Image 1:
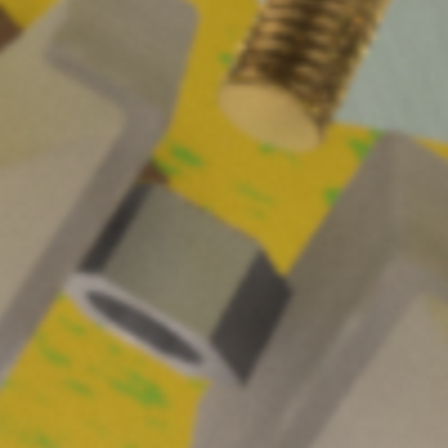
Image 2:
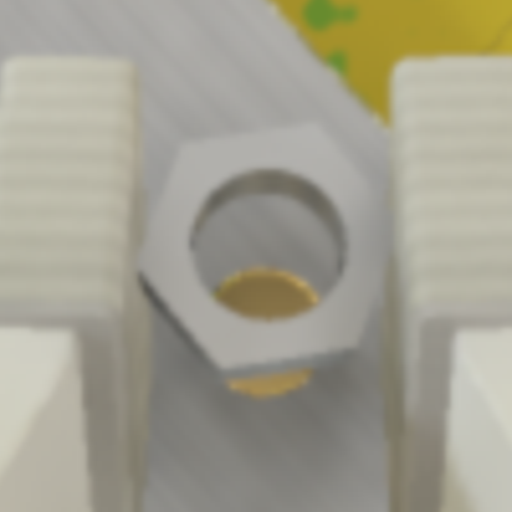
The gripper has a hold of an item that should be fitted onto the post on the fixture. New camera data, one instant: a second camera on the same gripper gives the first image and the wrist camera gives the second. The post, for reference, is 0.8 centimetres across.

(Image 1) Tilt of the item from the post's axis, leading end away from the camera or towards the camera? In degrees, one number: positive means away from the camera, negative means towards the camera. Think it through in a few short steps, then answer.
If it were straight, the item would be seen about 69° from end-on
It's seen about 75° from end-on
Its tail end leans 75 - 69 = 6° away from the camera, so its leading end points towards the camera
=> -6

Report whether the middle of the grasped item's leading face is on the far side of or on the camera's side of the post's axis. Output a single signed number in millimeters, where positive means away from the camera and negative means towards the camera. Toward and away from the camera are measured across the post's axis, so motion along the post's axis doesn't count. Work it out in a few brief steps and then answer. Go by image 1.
Leading end at (198, 235), post at (268, 118)
Gap along the axis ≈ 7.9 mm
Pushed straight on, it lands at (249, 135)
Its miss has a component of 24.1 px away from the camera
Scale that way ≈ 6.56 px/mm
Offset = 24.1 / 6.56 = 3.7 mm
=> 3.7
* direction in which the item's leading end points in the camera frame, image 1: [0.47, -0.77, 0.44]
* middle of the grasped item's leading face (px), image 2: (264, 265)
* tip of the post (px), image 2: (263, 332)
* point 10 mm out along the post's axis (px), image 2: (263, 328)
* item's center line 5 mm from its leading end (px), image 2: (267, 250)
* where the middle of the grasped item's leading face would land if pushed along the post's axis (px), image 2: (264, 271)
